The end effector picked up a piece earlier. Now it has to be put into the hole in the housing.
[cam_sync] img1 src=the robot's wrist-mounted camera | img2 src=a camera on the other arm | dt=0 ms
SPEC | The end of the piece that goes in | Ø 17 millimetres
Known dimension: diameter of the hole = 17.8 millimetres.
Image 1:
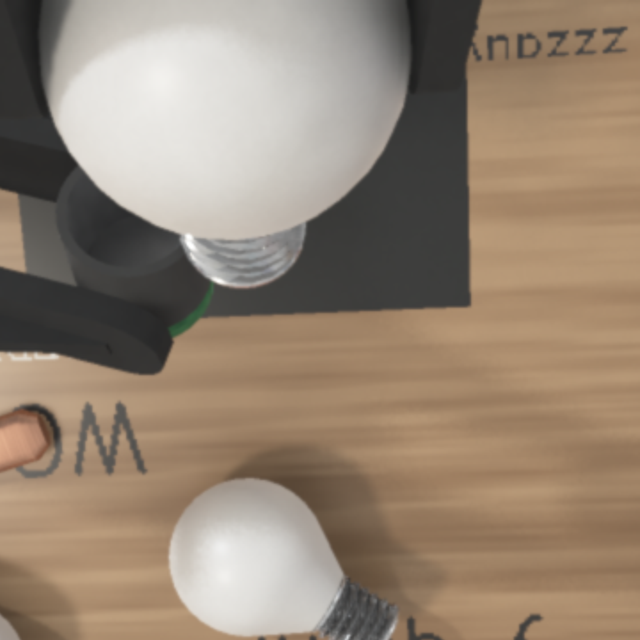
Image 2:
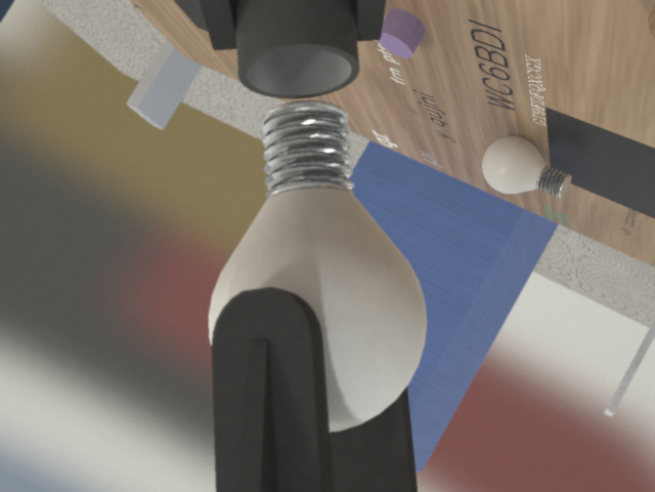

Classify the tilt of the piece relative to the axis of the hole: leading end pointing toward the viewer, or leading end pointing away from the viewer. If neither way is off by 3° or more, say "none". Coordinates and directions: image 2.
none

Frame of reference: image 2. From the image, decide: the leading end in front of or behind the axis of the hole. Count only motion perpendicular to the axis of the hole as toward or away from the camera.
Behind

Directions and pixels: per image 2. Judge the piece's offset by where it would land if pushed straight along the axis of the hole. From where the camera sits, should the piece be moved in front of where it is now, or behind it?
in front

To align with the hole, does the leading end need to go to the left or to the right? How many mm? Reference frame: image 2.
Left, 1 mm

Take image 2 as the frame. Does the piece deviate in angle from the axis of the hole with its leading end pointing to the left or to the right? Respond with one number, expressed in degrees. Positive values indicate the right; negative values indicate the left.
0

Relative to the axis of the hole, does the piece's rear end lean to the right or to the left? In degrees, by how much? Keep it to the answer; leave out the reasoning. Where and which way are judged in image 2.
0°
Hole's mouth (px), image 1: (130,209)
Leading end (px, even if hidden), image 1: (243,235)
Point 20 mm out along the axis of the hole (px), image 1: (112,126)
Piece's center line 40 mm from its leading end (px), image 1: (225,49)
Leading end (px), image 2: (305,117)
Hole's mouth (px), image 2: (299,73)
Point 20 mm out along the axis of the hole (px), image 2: (307,186)
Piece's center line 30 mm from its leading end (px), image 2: (314,270)
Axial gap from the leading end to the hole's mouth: 1 mm
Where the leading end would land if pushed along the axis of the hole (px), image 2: (304,111)
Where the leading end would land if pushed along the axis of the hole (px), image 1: (244,239)

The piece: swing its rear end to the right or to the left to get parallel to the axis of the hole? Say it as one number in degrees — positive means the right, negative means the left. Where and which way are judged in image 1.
1
